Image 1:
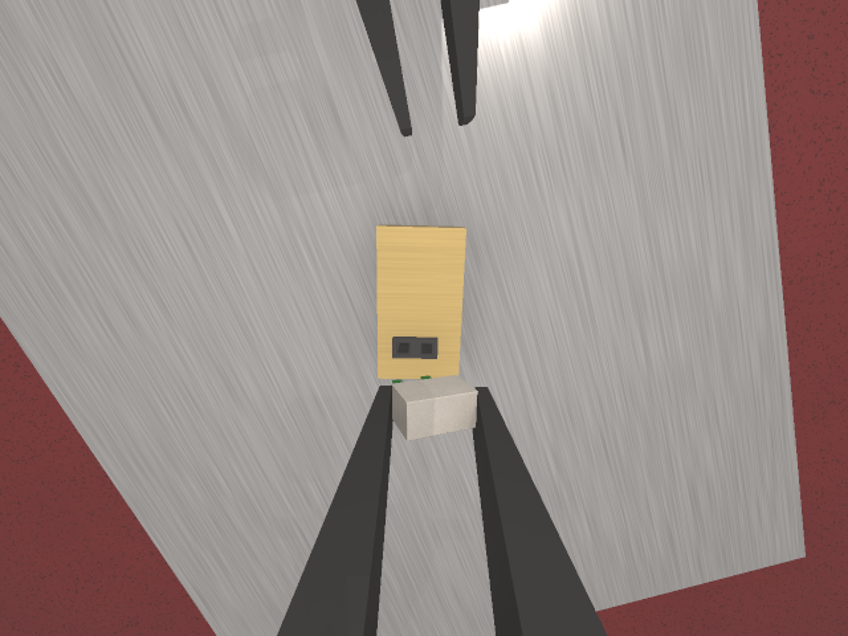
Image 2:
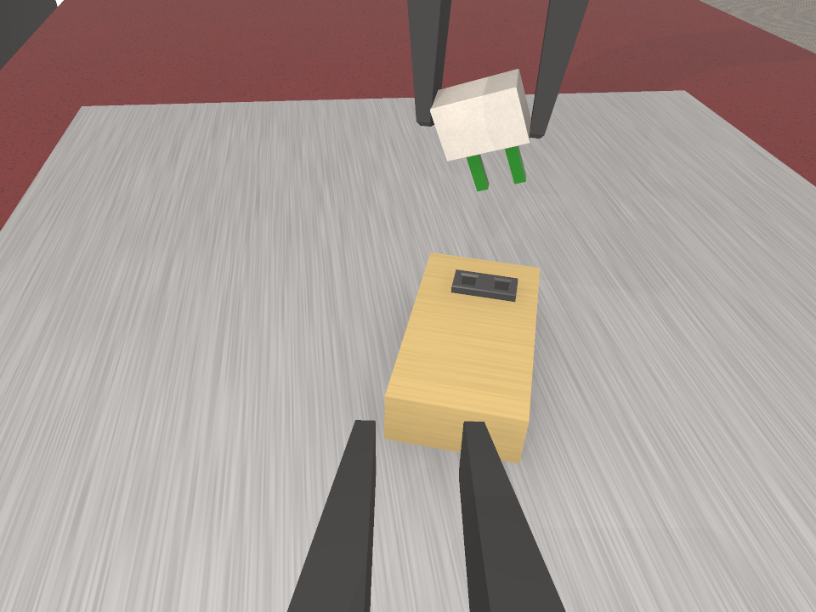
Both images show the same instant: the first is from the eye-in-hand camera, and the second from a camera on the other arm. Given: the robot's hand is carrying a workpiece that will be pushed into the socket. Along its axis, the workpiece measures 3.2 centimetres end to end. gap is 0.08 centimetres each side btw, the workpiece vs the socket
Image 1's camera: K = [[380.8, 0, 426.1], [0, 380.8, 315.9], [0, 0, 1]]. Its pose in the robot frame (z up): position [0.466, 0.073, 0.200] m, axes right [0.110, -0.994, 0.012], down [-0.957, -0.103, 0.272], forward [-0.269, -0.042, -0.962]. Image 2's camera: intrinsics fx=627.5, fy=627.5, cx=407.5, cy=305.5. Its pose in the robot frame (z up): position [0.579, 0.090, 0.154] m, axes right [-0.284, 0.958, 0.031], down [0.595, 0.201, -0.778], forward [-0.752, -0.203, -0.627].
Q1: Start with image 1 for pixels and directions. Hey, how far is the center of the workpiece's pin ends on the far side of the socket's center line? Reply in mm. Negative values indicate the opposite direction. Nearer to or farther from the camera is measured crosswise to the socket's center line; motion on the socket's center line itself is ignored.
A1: -0.6

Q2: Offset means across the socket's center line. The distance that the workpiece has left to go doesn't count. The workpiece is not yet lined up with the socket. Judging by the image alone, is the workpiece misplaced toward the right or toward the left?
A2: Toward the left

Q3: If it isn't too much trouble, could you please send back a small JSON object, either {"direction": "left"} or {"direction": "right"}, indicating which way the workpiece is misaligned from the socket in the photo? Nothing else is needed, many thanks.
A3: {"direction": "left"}

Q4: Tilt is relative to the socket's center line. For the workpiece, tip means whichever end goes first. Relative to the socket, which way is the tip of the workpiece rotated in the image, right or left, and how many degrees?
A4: Left, 20.4 degrees

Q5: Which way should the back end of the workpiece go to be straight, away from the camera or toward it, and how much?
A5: Away from the camera, 5.7 degrees.

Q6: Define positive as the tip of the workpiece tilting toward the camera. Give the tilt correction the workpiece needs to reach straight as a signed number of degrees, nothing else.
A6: 5.7
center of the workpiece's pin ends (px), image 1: (411, 382)
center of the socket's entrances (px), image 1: (415, 348)
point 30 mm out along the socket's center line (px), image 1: (413, 374)
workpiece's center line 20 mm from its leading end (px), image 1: (429, 401)
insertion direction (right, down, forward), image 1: [-0.01, -0.27, 0.96]
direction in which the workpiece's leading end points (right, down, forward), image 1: [-0.37, -0.18, 0.91]
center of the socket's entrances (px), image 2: (485, 281)
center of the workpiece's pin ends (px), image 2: (501, 183)
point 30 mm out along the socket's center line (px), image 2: (495, 207)
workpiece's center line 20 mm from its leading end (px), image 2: (485, 126)
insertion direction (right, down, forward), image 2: [-0.03, 0.78, 0.63]
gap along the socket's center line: 39.1 mm
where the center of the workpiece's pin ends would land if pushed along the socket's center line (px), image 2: (487, 283)
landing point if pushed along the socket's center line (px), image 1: (413, 347)
